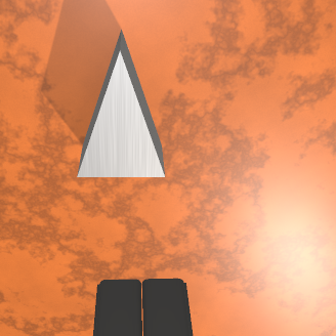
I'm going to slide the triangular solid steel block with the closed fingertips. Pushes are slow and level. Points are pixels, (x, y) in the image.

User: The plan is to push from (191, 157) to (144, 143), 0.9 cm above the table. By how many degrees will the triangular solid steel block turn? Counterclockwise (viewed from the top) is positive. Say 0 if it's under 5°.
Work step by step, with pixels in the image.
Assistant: In the image, it goes mostly left.
The center of mass is at (121, 124). Projected to the push's height, it's at (121, 116).
The push's line passes below the center of mass.
Pushing left, below the center of mass, turns it clockwise.
Answer: -25
